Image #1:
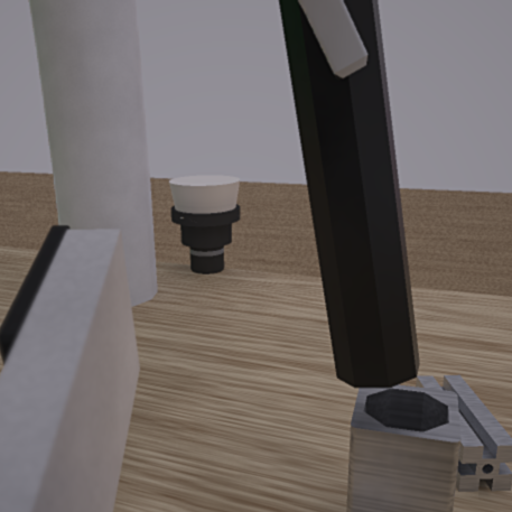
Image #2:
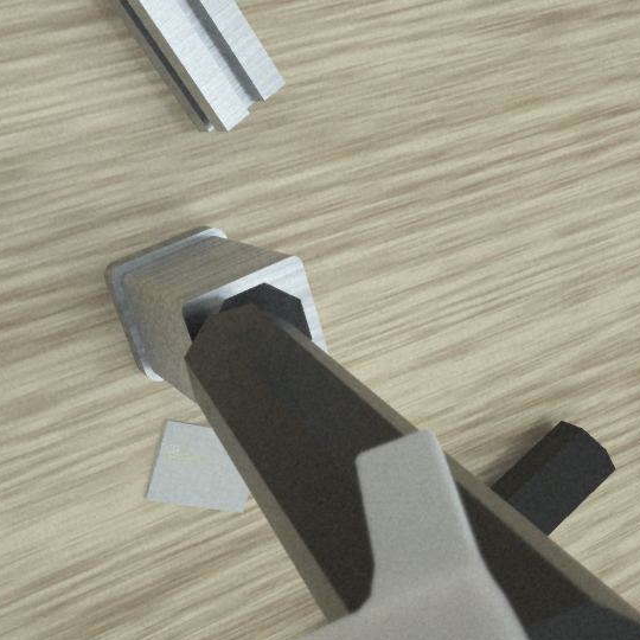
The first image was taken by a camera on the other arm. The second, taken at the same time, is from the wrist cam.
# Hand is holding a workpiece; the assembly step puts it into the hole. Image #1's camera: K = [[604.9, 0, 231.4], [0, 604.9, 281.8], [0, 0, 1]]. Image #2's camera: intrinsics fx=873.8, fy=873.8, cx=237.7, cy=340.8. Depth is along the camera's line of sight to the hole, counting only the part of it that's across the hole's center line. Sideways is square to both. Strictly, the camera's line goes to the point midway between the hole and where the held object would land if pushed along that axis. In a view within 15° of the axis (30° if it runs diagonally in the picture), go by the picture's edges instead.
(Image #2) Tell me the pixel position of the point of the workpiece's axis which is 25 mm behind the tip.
(277, 401)
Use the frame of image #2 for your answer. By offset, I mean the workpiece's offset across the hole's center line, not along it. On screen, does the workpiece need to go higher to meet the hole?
Yes
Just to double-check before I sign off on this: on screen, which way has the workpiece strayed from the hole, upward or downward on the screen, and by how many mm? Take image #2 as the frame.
Downward, 6 mm
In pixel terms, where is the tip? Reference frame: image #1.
(378, 370)
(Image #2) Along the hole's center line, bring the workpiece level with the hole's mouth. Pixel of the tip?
(223, 351)
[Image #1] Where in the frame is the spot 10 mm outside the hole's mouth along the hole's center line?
(408, 378)
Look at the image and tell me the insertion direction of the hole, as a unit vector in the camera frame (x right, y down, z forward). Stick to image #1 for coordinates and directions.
[0.02, 0.95, 0.31]
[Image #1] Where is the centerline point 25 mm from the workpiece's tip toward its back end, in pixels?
(367, 292)
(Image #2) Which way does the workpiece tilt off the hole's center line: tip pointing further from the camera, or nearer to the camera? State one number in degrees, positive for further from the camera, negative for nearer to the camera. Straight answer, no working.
7
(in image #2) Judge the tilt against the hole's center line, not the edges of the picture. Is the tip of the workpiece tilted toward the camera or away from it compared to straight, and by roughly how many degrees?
Away from the camera, 7°
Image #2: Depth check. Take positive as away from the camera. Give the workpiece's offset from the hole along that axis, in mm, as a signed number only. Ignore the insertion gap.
-7
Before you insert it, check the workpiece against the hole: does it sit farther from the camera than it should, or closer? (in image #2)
Closer
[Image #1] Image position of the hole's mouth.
(406, 408)
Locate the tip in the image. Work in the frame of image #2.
(243, 362)
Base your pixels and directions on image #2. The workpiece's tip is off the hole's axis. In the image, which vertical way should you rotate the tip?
Down
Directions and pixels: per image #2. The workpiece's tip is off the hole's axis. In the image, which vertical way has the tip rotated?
Up
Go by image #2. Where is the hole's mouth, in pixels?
(260, 340)
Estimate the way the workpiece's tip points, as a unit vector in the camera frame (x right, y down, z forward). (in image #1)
[0.18, 0.95, 0.25]
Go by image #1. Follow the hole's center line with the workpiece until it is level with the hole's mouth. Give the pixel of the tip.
(376, 402)
